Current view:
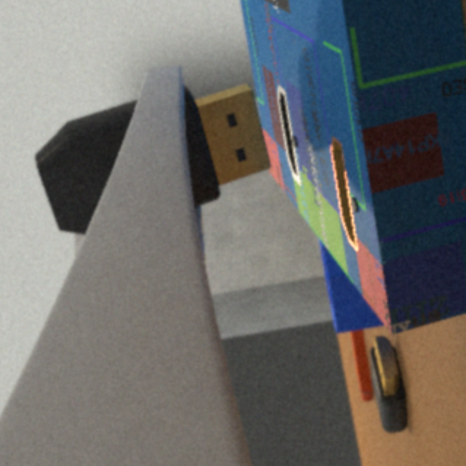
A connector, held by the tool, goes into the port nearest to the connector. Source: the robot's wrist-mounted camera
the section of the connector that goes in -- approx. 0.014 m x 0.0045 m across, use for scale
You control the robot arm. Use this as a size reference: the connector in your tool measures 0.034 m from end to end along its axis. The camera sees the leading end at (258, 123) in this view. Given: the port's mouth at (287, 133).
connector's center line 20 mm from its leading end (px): (136, 163)
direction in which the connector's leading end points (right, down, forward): [0.94, -0.29, 0.17]
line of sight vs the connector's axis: 82°
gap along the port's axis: 5.7 mm
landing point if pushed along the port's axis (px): (293, 115)
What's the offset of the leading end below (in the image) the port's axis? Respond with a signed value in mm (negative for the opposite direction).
-2.5
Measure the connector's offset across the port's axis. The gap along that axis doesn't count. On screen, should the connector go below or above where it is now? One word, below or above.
below
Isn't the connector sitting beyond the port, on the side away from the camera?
No
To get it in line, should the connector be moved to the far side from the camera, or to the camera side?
To the far side from the camera, 7.5 mm.
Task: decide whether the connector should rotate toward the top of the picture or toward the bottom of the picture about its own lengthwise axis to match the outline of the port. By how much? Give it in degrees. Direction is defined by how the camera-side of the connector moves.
8° up
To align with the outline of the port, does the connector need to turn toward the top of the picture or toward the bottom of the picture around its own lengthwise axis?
up
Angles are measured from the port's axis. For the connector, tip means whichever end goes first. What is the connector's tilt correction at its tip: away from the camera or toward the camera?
The tip needs 2° away from the camera.
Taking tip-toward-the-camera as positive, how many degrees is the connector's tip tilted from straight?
2 degrees
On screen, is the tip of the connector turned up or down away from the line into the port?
up
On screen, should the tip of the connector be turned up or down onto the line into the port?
down
